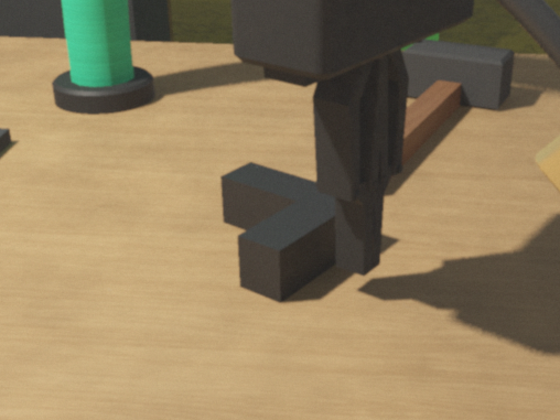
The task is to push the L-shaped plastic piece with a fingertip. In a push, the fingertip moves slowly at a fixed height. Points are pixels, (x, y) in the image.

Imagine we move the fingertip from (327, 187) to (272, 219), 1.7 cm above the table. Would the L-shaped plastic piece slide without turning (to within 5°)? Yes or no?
No
